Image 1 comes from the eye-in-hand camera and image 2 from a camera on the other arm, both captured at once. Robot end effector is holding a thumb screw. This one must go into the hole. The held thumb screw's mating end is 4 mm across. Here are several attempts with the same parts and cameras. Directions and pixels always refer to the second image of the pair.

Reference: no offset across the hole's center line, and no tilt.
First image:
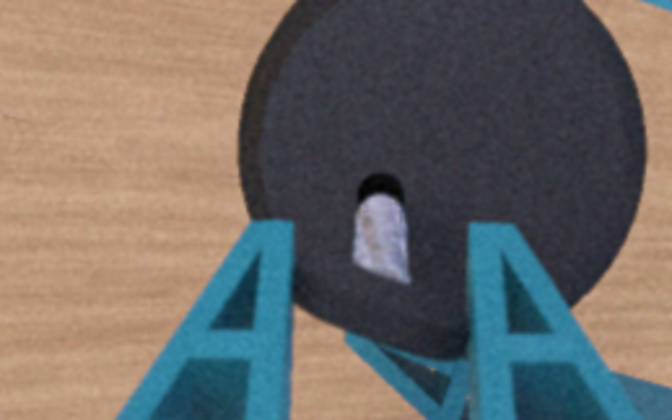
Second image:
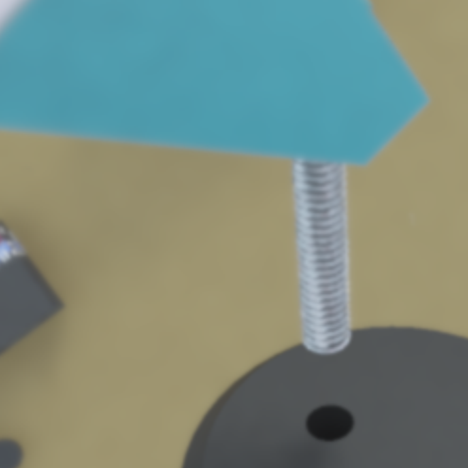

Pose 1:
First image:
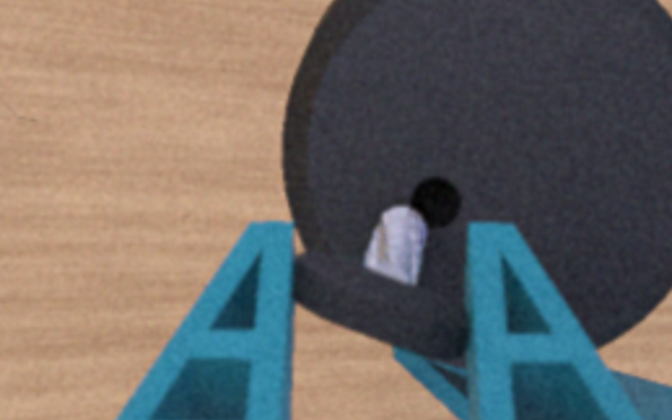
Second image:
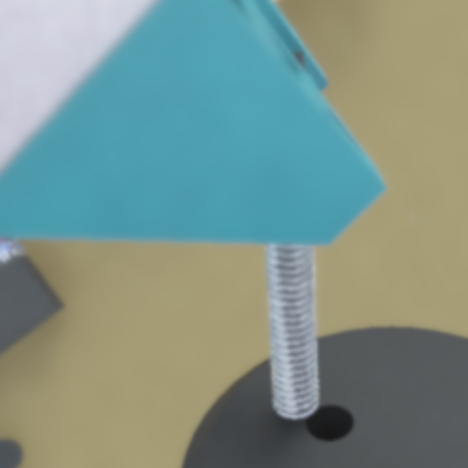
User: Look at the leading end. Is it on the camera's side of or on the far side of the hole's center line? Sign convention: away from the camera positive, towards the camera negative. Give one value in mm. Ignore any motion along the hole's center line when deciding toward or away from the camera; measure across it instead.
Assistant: 2.2
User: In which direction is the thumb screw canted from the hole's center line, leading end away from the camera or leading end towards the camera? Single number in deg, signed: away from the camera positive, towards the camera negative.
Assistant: -4
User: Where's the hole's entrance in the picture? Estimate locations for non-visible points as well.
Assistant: [329, 422]
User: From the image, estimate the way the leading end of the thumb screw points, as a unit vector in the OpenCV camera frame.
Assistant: [-0.02, 0.82, 0.57]

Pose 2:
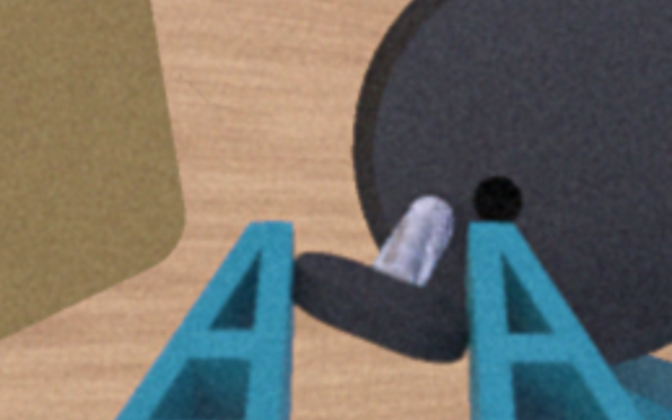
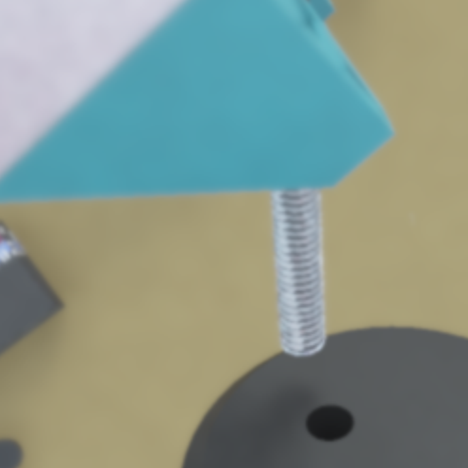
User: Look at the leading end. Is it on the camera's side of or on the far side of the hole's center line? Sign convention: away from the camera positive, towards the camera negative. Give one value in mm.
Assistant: 4.7
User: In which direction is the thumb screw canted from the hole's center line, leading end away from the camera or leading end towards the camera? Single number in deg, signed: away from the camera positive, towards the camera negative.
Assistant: 0
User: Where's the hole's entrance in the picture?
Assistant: [329, 422]
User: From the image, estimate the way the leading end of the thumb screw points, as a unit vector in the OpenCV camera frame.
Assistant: [-0.02, 0.78, 0.62]

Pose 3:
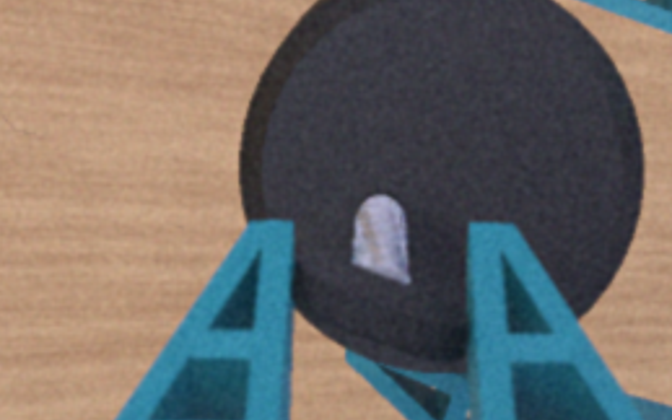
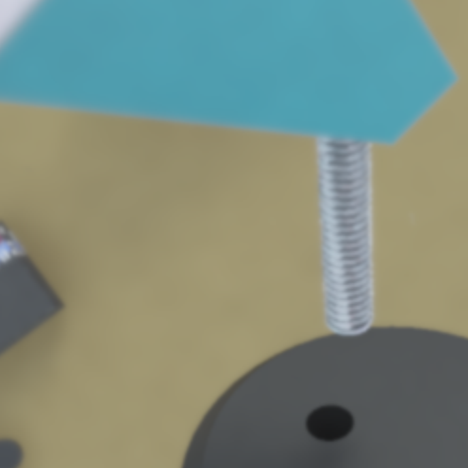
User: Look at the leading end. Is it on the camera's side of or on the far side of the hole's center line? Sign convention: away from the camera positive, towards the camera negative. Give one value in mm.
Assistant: 0.5
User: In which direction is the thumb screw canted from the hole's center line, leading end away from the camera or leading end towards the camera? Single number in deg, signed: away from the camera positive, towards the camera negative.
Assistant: 0
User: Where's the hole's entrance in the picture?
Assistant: [329, 422]
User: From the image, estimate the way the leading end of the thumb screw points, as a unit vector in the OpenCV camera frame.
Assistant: [-0.01, 0.78, 0.63]

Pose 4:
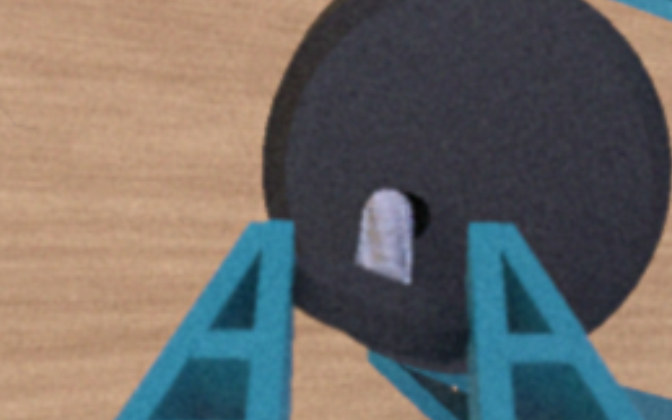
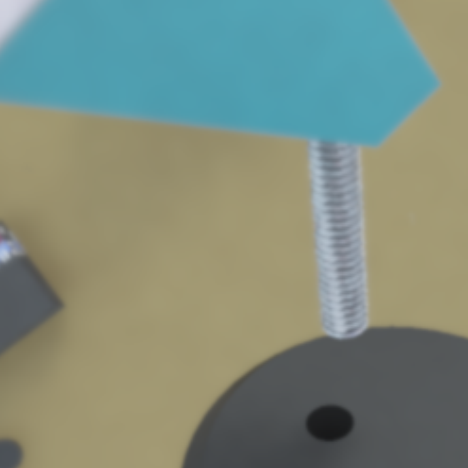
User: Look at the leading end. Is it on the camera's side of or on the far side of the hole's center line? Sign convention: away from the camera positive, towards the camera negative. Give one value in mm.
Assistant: 2.1
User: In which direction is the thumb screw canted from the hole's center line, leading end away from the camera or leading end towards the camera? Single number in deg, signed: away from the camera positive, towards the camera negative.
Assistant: -1
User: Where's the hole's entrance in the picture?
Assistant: [329, 422]
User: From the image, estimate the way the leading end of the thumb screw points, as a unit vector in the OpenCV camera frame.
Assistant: [0.02, 0.79, 0.61]
